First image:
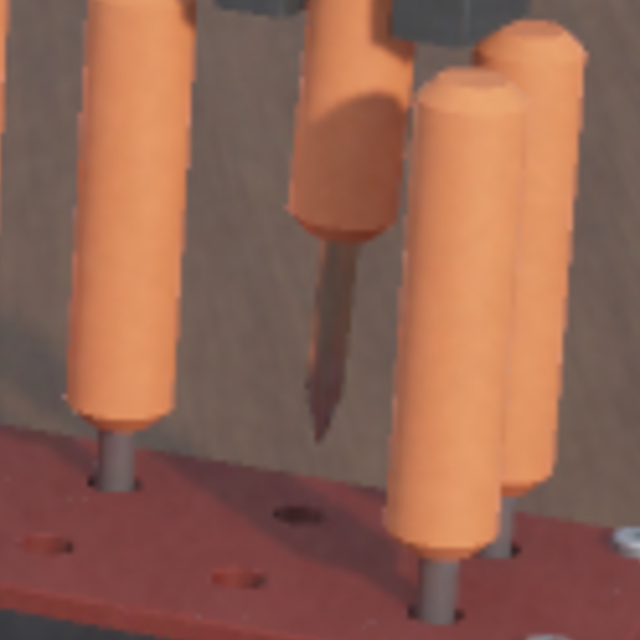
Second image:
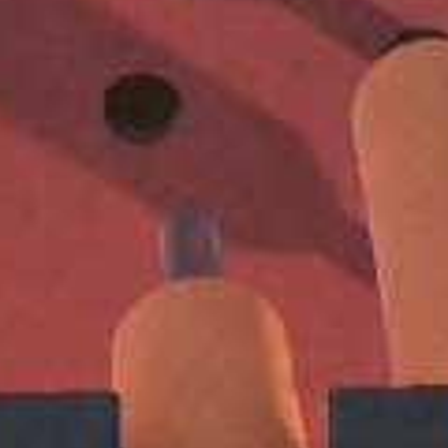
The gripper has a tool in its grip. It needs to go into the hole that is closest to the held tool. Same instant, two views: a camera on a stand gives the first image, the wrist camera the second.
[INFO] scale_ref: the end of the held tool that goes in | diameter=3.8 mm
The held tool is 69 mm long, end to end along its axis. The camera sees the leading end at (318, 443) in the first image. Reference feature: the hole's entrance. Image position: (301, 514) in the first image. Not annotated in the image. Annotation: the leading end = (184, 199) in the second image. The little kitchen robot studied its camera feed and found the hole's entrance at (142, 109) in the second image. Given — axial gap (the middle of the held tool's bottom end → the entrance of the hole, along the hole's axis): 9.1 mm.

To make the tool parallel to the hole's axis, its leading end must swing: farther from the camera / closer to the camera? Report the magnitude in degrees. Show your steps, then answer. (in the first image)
If it were straight, the tool would be seen about 71° from end-on
It's seen about 71° from end-on
Its back end leans 71 - 71 = 0°
So: 0 degrees
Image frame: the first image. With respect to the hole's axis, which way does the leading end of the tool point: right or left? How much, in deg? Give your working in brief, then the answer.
Leading end at (318, 443)
30 mm back along its center line: (348, 155)
If it were straight, that would be at (338, 155)
The difference has a component of 10.3 px right
At about 10.26 px/mm, that's 10.3 / 10.26 = 1.0 mm
Its back end leans asin(1.0 / 30) = 2° that way, so its leading end points left
So: left, 2 degrees
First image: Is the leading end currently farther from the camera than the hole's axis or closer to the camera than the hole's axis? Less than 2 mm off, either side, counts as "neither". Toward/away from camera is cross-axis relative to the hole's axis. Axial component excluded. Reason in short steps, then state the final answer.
The first image: leading end at (318, 443), hole at (301, 514)
The second image: leading end at (184, 199), hole at (142, 109)
Let g be the gap along the axis, d the offset away from the first image's camera, and s the offset to the right in the first image
s ≈ 1.3 mm
In the first image it looks 7.2 mm out along the axis: 0.94 g + 0.35 d = 7.2
In the second image it looks 6.1 mm out along the axis: 0.39 g - 0.83 d - 0.41 s = 6.1
Solving: g = 9.1 mm, d = -3.7 mm
So: closer
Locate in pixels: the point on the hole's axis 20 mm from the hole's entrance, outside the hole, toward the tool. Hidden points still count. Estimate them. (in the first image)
(313, 326)
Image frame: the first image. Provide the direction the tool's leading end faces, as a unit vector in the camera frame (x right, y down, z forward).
[-0.08, 0.96, 0.25]
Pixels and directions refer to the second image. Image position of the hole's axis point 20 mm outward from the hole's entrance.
(142, 231)
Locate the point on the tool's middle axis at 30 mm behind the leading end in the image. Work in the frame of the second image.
(205, 402)
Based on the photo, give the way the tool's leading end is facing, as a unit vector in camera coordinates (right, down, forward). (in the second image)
[-0.10, -0.41, 0.91]
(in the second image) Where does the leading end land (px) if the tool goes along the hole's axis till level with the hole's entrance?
(182, 146)
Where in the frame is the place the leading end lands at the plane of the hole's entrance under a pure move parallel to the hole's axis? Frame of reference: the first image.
(313, 528)
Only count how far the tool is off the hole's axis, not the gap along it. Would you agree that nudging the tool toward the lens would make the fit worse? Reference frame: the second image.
No
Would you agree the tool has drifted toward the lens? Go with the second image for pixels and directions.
No
